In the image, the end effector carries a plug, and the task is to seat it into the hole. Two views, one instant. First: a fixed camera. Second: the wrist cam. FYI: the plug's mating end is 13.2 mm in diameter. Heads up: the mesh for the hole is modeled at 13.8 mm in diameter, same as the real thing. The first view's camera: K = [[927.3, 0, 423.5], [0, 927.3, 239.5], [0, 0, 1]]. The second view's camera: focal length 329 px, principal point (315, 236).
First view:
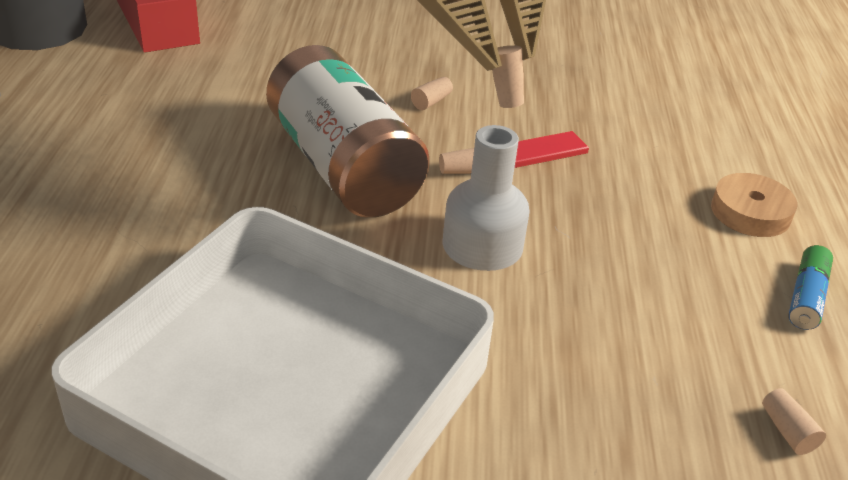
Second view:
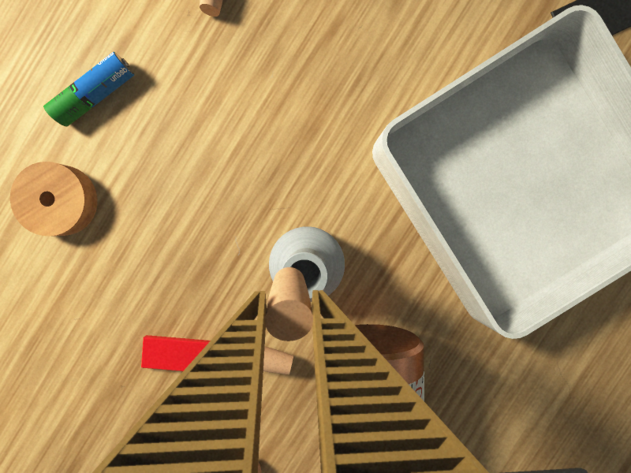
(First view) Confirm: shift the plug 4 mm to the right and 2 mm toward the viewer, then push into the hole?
Not yet. That move goes the wrong way. Swing the plug's rear end 14 degrees to the right and 12 degrees toward the viewer, pivoting on its tip. Move the plug 4 mm to the left and 2 mm toward the viewer. Then slide it straight in.
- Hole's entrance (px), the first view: (497, 136)
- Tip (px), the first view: (511, 104)
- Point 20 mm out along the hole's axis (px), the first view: (502, 98)
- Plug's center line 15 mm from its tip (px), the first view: (507, 71)
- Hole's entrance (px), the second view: (304, 276)
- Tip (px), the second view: (289, 280)
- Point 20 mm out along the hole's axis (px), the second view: (302, 285)
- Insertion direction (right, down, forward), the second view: [0.00, -0.03, 1.00]
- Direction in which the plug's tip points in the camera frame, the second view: [-0.08, -0.34, 0.94]
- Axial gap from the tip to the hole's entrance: 16 mm
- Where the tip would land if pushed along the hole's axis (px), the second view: (292, 274)
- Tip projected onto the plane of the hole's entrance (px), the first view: (507, 135)
